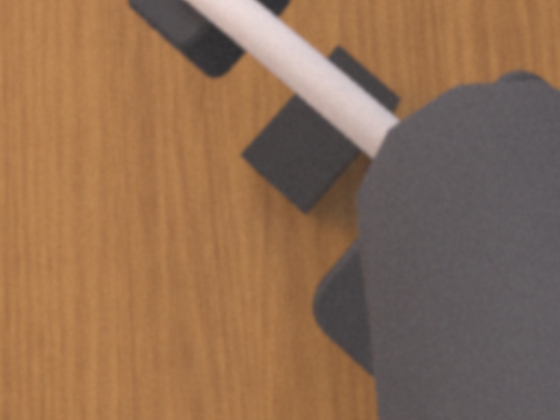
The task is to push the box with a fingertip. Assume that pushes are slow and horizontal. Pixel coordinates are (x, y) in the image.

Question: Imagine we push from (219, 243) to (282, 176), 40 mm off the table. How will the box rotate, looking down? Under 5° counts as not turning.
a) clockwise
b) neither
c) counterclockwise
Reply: b
